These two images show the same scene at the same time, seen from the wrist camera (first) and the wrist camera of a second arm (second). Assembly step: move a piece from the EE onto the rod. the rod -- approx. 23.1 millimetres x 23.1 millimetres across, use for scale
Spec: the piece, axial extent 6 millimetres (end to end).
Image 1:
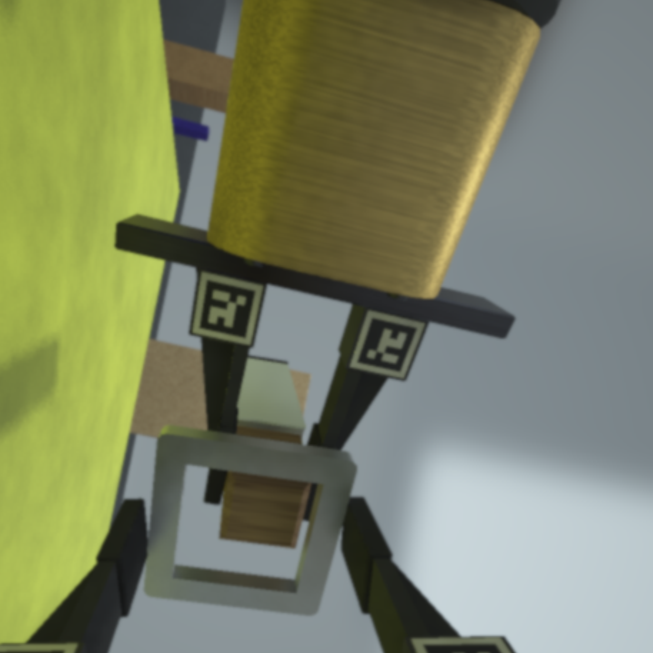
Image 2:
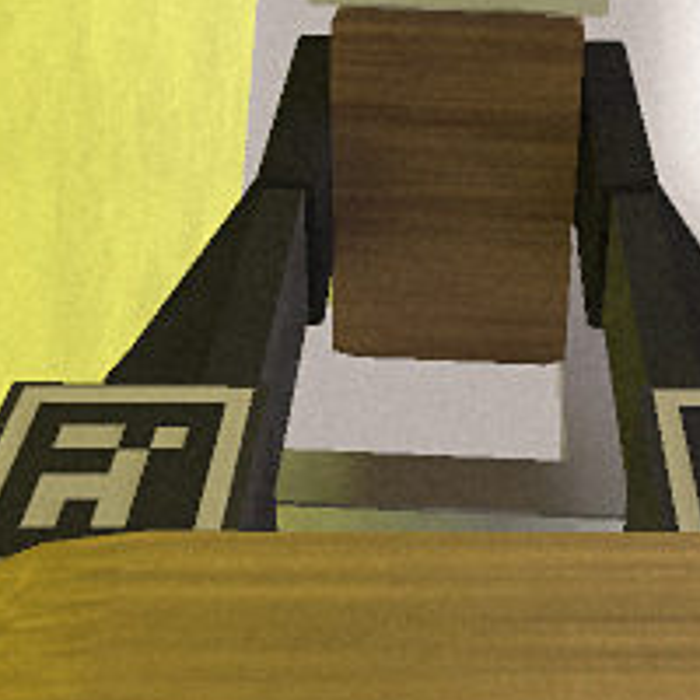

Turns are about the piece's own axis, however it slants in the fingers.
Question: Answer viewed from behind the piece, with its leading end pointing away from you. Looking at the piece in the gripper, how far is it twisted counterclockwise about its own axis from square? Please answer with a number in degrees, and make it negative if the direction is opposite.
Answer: -9
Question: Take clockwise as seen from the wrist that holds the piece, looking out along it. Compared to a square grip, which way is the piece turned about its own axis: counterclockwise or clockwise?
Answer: clockwise
